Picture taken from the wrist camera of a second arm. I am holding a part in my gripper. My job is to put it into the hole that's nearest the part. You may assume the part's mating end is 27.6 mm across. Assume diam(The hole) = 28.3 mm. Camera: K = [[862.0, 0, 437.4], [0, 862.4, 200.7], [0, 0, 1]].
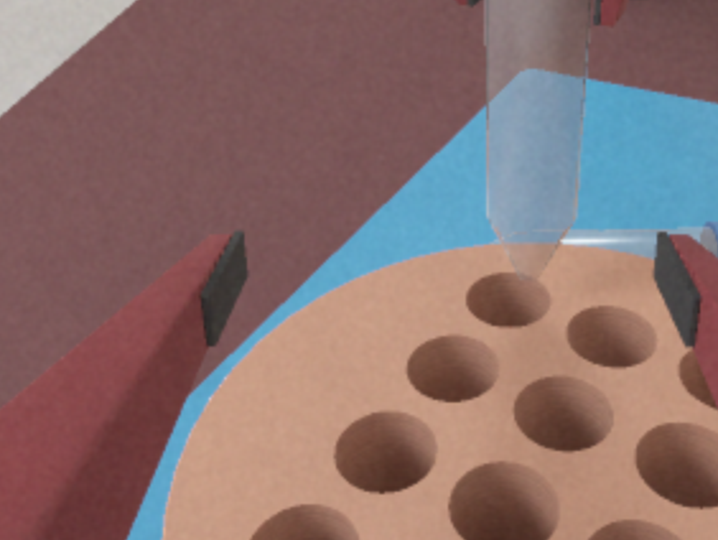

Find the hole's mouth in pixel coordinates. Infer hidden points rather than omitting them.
(508, 299)
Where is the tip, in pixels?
(529, 275)
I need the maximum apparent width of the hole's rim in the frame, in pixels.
85
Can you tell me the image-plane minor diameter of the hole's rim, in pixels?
55
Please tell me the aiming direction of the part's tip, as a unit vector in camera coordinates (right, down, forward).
[0.03, 0.83, 0.56]
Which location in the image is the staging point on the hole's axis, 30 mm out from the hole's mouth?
(509, 225)
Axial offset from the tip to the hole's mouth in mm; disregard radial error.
12.3 mm
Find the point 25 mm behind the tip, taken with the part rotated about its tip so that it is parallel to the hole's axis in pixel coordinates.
(531, 210)
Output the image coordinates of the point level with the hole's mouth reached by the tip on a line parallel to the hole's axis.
(528, 304)
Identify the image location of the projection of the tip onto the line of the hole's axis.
(508, 269)
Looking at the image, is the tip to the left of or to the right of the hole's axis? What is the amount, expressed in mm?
6.5 mm right
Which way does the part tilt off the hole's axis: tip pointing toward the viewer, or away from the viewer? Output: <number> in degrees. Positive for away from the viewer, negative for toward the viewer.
0
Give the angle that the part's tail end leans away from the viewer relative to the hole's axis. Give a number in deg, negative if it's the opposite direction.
0
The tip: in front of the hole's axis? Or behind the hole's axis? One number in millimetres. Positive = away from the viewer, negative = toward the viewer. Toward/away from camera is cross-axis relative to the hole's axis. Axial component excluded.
-2.3
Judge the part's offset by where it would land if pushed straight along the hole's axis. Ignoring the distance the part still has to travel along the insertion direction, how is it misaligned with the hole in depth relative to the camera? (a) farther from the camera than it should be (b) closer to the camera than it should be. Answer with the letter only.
b
